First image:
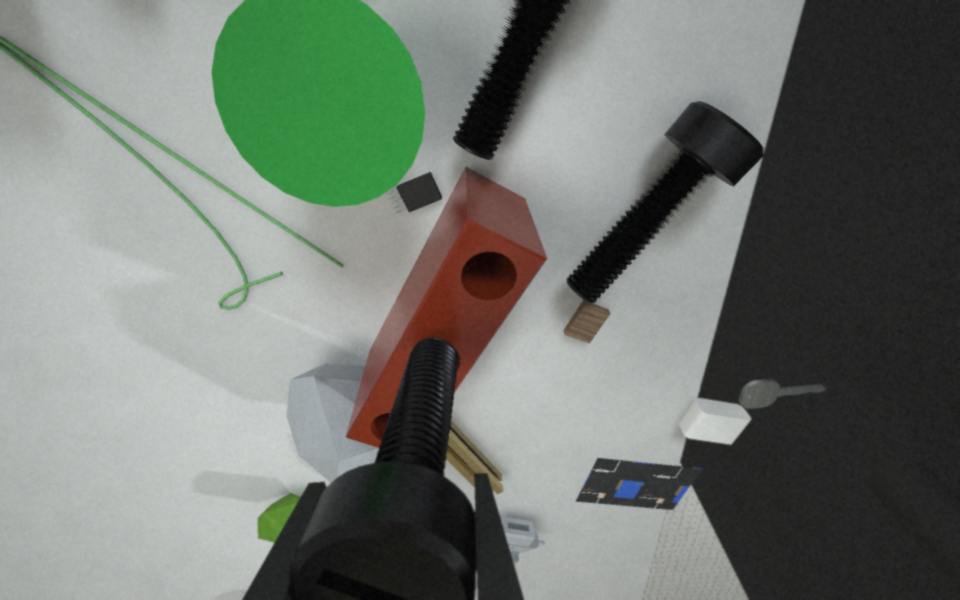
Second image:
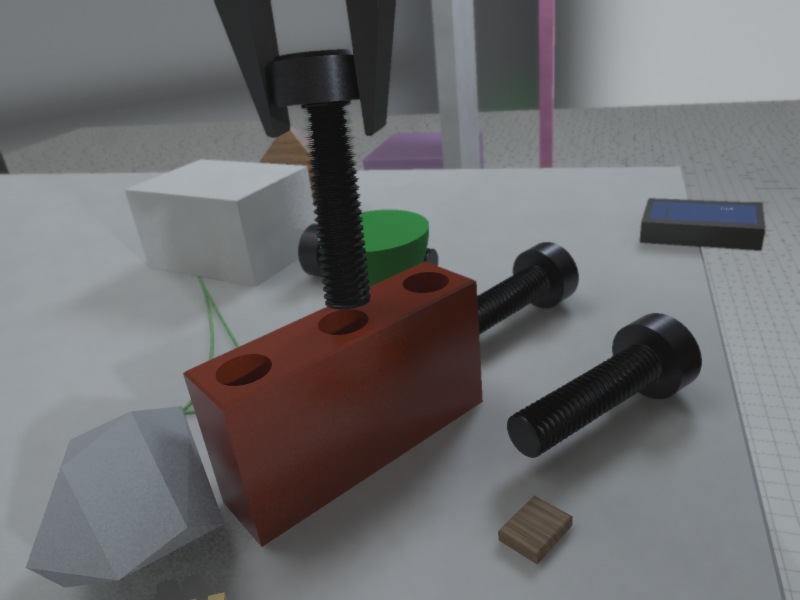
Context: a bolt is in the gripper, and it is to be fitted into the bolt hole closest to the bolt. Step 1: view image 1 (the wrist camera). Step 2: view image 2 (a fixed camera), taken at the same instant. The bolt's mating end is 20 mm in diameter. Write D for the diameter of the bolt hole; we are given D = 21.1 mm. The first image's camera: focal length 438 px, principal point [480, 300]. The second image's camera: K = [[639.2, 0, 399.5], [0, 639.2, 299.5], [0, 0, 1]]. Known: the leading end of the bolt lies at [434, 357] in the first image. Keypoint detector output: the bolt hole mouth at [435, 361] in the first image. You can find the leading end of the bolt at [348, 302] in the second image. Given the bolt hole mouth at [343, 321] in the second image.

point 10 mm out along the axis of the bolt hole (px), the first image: [434, 377]
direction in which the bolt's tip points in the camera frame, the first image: [0.01, -0.37, 0.93]
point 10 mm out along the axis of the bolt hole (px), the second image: [339, 300]
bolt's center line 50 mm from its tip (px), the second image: [334, 181]
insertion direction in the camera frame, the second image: [0.10, 0.88, 0.46]
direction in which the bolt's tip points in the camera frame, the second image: [0.08, 0.95, 0.29]
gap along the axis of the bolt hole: 5.6 mm
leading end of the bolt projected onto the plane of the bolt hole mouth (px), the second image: [349, 314]
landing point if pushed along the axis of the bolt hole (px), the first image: [435, 349]
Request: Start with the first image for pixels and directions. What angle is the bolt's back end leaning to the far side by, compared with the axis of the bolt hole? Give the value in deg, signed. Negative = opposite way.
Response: -9.9
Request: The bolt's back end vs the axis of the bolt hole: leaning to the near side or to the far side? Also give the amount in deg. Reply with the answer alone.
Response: near side, 9.9°
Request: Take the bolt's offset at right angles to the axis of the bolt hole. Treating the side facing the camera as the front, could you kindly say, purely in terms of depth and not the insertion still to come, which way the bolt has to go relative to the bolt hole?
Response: Toward the back
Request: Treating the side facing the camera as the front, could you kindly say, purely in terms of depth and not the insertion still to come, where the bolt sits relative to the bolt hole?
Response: In front of it
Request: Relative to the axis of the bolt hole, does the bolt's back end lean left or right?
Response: left
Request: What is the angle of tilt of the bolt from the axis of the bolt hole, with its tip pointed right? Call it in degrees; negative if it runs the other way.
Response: 4.0
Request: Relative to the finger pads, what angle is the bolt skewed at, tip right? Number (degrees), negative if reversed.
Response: 2.5
